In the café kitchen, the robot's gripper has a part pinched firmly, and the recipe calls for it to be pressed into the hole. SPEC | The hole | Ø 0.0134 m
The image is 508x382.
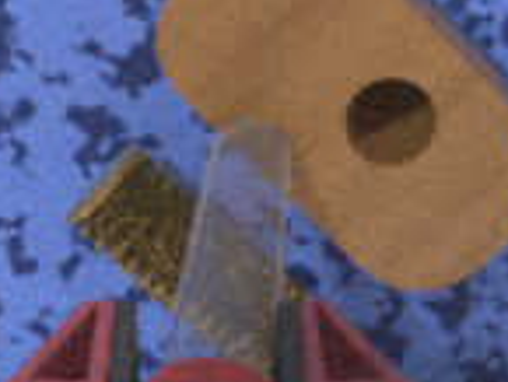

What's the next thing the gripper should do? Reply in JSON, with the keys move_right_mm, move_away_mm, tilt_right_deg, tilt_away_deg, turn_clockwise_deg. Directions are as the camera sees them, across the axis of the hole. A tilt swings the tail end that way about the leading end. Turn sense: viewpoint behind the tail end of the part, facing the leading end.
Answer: {"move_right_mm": 19.9, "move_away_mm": -3.3, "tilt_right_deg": 0, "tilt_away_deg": -8, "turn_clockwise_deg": 0}
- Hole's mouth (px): (390, 122)
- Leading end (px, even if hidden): (251, 150)
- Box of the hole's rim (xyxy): [344, 78, 436, 165]
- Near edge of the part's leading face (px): (250, 118)
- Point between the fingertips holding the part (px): (206, 338)
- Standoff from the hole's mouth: 3.1 mm
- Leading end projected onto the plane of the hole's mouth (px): (252, 142)
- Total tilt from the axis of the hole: 8 degrees
